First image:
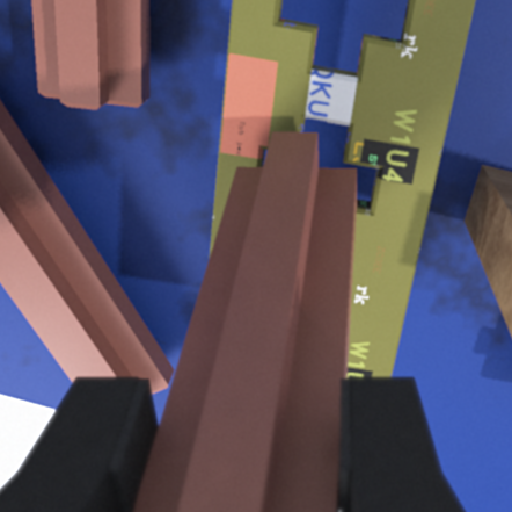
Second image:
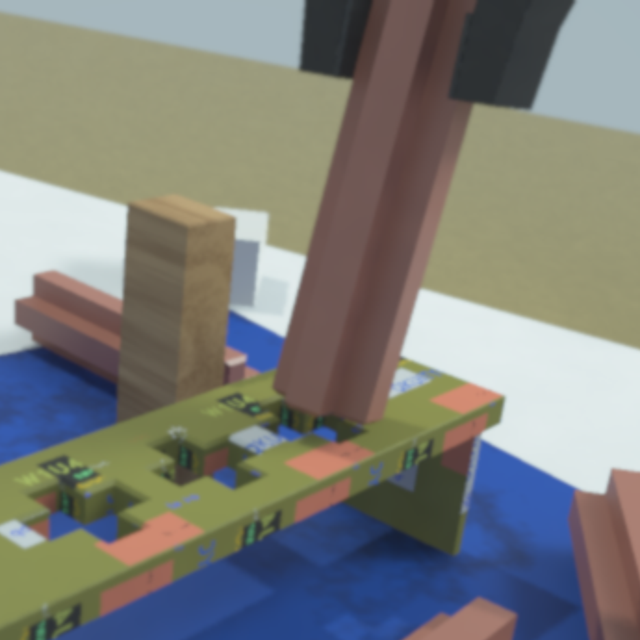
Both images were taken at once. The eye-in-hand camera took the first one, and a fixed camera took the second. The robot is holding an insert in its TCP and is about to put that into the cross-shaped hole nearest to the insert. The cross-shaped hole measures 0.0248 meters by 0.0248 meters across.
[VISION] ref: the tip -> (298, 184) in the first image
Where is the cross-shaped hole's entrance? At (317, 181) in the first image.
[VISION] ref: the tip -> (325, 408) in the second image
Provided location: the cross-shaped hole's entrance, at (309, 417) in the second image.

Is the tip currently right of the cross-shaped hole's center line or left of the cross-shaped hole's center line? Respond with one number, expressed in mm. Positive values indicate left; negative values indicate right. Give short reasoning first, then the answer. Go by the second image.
Tip at (325, 408), cross-shaped hole at (309, 417)
Gap along the axis ≈ 3.8 mm
Pushed straight in, it lands at (323, 423)
Its miss has a component of 14.6 px right
Scale that way ≈ 4.38 px/mm
Offset = 14.6 / 4.38 = 3.3 mm
=> -3.3
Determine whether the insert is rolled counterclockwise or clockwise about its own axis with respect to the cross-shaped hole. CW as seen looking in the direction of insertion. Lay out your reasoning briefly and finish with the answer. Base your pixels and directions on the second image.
Across its tip, its midline runs from (284, 392) to (368, 424)
Matched to the cross-shaped hole, that would run from (288, 392) to (364, 424)
So it's rolled about 10° counterclockwise
=> counterclockwise
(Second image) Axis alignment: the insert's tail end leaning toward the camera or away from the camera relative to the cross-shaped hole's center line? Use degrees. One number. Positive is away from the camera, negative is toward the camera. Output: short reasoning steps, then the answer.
If it were straight, the insert would be seen about 66° from end-on
It's seen about 78° from end-on
Its tail end leans 78 - 66 = 12° away from the camera, so its tip points toward the camera
=> 12
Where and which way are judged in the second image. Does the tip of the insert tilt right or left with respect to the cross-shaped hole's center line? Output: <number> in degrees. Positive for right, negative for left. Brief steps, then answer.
Tip at (325, 408)
50 mm back along its center line: (385, 190)
If it were straight, that would be at (352, 191)
The difference has a component of 32.9 px right
At about 4.72 px/mm, that's 32.9 / 4.72 = 7.0 mm
Its tail end leans asin(7.0 / 50) = 8° that way, so its tip points left
=> -8
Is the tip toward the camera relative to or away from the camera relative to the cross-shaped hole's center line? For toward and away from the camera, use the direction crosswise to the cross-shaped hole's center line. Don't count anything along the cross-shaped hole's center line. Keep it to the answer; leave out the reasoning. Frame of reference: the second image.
toward
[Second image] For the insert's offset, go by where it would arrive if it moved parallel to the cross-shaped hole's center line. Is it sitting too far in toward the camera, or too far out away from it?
Too far in toward the camera
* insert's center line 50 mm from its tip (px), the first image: (271, 341)
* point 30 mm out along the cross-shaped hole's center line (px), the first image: (312, 227)
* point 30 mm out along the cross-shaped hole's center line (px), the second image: (324, 294)
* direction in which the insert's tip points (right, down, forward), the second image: [-0.23, 0.94, 0.27]
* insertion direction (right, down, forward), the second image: [-0.07, 0.90, 0.44]
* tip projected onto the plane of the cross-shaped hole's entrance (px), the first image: (299, 179)
